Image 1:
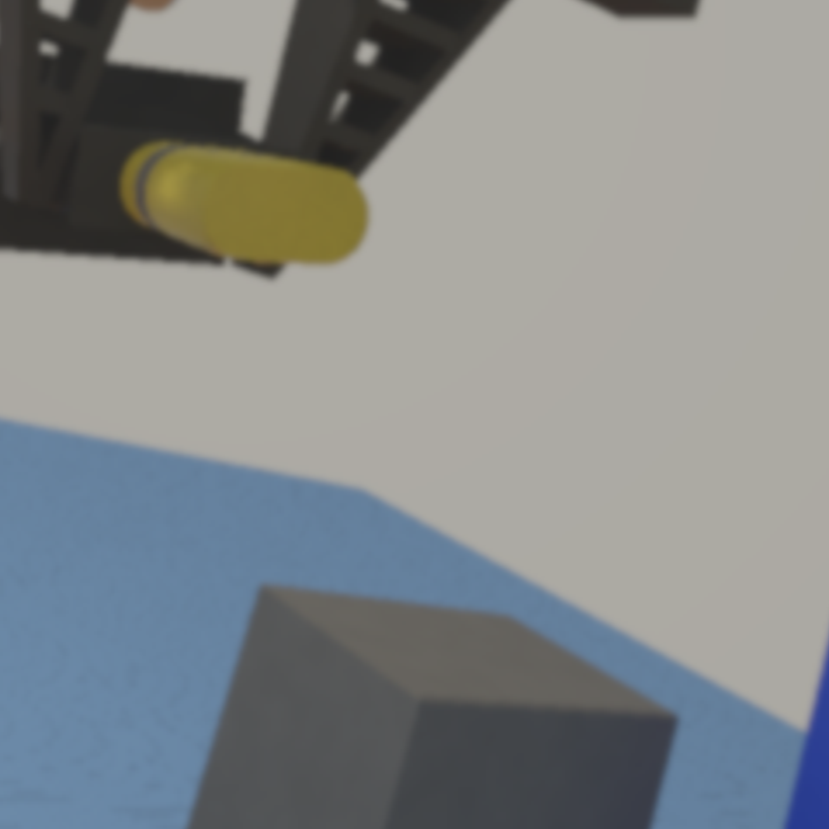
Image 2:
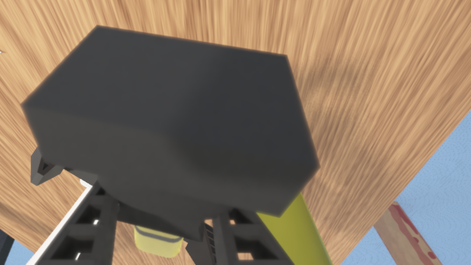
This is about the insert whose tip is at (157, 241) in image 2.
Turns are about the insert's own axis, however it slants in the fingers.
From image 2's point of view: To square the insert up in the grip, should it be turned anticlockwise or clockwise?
anticlockwise

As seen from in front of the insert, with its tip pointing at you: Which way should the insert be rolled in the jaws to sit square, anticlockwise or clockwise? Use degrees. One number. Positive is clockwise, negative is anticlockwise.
12

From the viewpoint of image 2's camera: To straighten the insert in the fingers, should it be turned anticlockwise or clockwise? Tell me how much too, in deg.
anticlockwise, 12°

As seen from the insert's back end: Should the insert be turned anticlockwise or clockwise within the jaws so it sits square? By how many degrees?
anticlockwise, 12°
